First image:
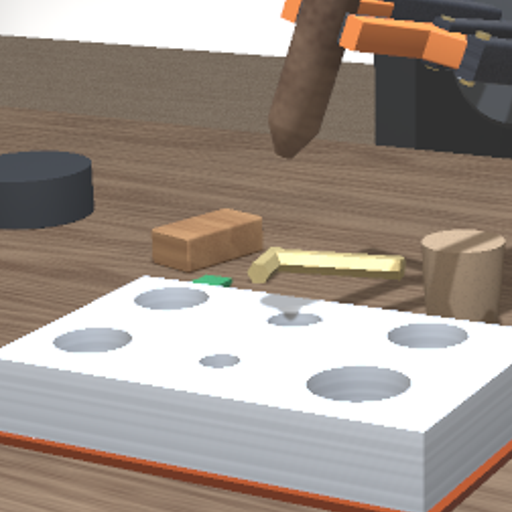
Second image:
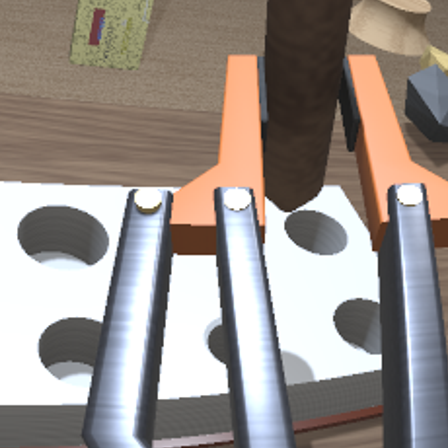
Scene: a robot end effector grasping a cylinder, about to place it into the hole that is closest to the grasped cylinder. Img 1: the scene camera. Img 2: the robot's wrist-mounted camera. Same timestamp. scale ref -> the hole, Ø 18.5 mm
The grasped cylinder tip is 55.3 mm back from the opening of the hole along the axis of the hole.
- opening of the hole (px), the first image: (294, 316)
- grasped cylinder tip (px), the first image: (283, 155)
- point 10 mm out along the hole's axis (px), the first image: (293, 287)
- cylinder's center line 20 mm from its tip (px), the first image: (302, 95)
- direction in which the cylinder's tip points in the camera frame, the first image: [-0.26, 0.89, 0.38]
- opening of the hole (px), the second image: (237, 342)
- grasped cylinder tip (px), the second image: (287, 203)
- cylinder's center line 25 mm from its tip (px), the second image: (294, 140)
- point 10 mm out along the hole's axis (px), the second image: (246, 322)
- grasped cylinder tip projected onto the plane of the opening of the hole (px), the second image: (234, 332)
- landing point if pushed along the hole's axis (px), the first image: (288, 319)
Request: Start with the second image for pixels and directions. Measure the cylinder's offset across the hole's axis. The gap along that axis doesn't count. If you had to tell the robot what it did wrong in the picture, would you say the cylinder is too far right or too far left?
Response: I'd say it's too far left.
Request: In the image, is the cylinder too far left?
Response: Yes
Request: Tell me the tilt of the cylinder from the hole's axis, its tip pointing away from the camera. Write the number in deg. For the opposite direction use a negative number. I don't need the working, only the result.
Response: 16
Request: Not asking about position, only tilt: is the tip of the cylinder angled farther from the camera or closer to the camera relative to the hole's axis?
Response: farther
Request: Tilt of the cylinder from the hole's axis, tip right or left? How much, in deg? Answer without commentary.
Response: 8 deg right
